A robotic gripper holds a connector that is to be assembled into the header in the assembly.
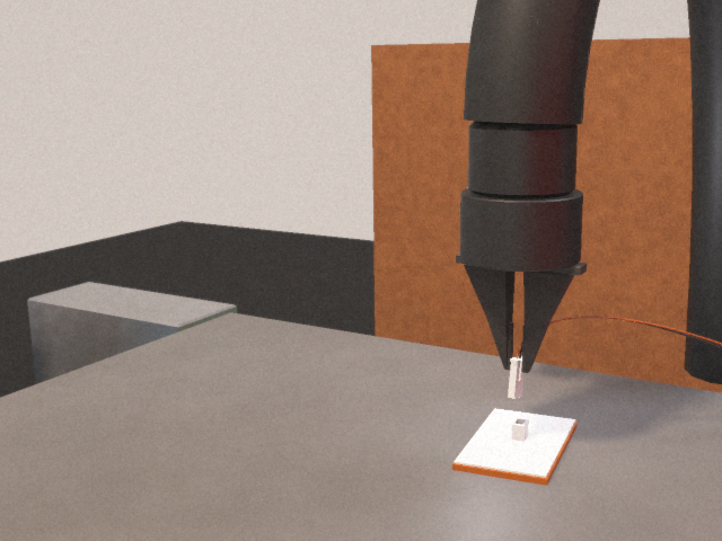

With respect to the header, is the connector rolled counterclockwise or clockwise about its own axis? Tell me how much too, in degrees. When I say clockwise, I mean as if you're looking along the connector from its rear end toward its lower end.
Can't tell exactly from this view: probably between 44.0 deg clockwise and 3.0 deg clockwise. I'd look again from closer, or from another side.
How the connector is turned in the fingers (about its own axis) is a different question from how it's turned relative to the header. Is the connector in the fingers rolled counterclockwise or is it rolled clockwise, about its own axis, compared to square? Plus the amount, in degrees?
Hard to tell from this view: probably between 39.0 deg clockwise and 2.0 deg counterclockwise. I'd look again from closer, or from another side.
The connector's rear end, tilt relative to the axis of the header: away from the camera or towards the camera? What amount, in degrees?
away, 2.4 deg
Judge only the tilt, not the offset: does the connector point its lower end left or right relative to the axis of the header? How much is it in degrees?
left, 3.8 deg
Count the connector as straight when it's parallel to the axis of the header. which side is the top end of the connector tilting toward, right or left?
right
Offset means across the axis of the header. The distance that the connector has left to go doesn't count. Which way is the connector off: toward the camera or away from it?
Toward the camera, 11.4 mm.
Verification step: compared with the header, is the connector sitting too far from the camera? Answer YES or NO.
NO
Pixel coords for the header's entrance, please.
(520, 421)
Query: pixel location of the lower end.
(514, 397)
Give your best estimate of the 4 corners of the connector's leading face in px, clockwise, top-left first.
(507, 397), (515, 394), (522, 396), (514, 399)
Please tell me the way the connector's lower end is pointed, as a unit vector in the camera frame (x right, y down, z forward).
[-0.06, 0.98, 0.19]
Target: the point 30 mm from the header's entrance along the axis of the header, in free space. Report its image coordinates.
(521, 381)
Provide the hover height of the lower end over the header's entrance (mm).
22.6 mm
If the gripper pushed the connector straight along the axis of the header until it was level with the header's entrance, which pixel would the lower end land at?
(514, 427)
